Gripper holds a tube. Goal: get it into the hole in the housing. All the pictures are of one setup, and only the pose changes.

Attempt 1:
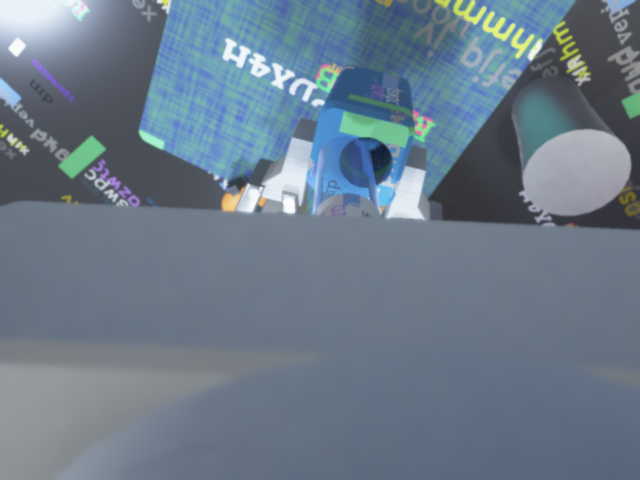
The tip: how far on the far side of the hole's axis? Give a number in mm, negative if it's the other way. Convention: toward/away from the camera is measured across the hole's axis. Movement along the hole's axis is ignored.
-3.0
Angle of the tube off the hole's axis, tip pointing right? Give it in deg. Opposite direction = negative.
-6
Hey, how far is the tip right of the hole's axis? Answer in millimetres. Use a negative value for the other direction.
-7.8

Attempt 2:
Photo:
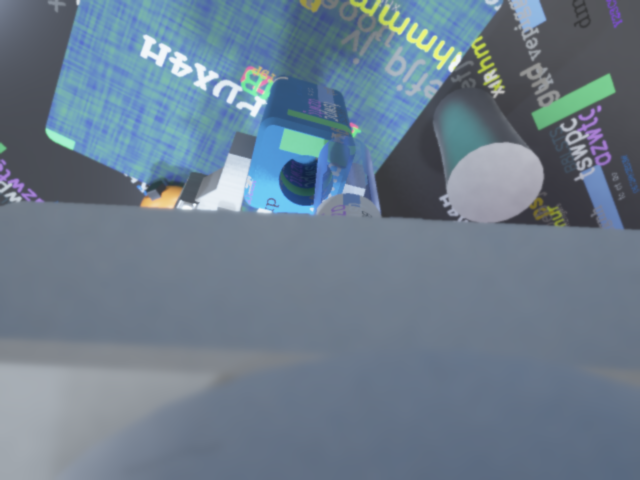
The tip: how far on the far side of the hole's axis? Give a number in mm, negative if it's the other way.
-7.7
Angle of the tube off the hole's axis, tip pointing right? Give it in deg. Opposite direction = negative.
3
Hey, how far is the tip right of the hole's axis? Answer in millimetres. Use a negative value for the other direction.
14.6

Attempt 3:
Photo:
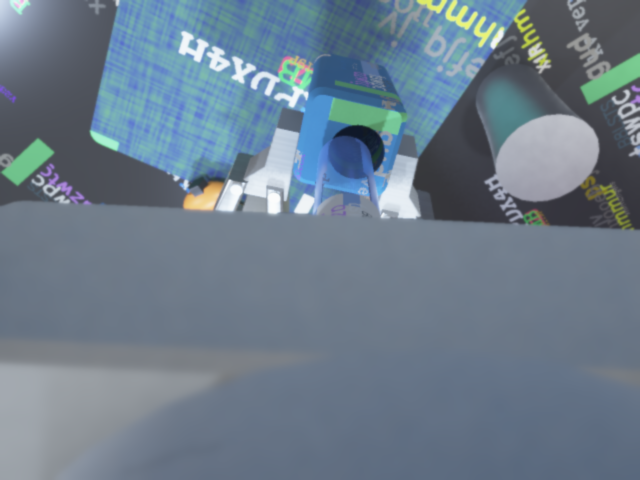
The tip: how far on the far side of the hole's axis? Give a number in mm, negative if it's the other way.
2.0
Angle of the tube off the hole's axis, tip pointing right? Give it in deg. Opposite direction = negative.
0
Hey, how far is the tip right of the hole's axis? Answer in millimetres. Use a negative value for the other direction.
-4.6

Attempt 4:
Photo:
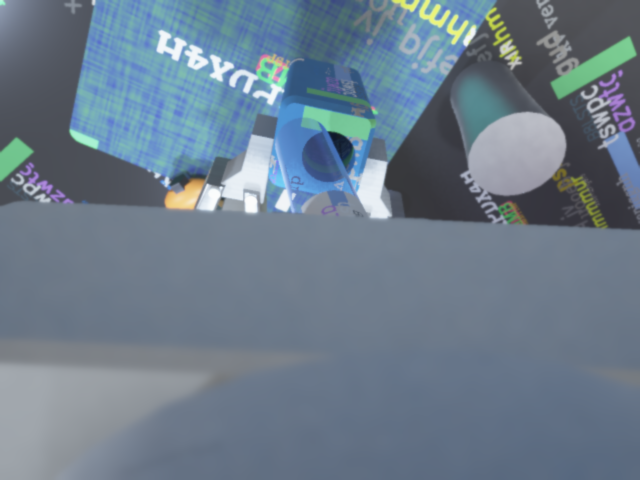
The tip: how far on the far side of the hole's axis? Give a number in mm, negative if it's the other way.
-9.5
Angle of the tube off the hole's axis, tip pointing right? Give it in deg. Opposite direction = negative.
-10
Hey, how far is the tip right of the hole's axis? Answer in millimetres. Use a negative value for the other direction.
-9.7

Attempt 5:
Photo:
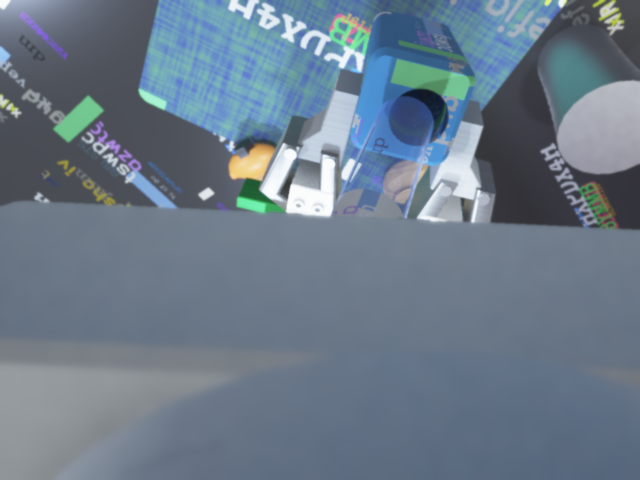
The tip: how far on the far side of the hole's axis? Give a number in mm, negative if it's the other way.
-1.4
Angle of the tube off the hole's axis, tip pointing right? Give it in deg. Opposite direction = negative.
14
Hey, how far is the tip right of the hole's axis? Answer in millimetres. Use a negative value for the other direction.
-4.5

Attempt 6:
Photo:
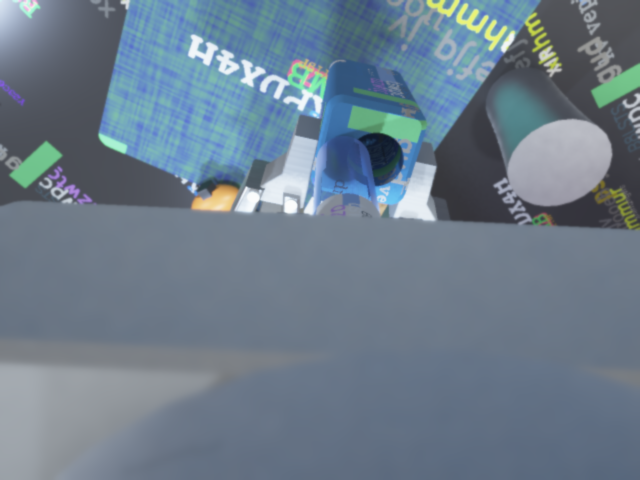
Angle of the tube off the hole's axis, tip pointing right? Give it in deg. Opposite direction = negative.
0
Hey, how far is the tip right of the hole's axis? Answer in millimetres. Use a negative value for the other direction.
-11.6

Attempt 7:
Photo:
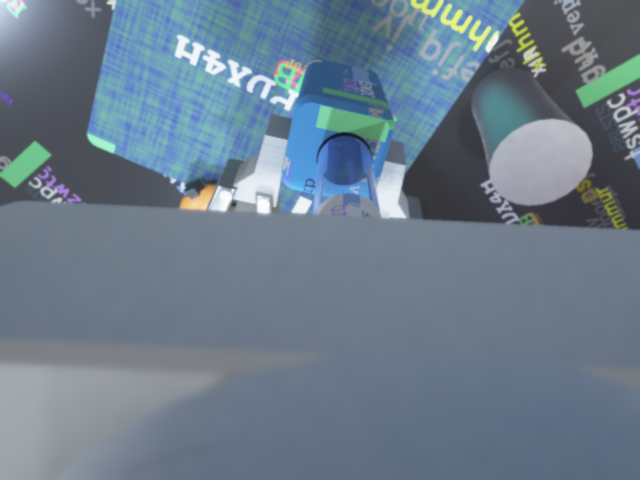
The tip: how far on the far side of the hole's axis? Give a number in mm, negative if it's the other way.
0.0
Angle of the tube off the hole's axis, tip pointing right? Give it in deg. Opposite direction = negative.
0
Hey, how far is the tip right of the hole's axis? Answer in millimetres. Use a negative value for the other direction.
0.0

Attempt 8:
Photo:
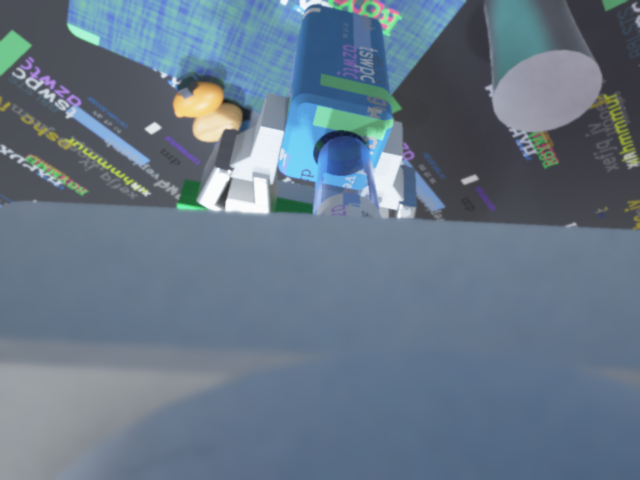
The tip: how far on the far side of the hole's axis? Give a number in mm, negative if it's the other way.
1.1
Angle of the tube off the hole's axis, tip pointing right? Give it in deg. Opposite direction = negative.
-1
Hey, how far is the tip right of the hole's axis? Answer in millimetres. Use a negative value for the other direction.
1.3
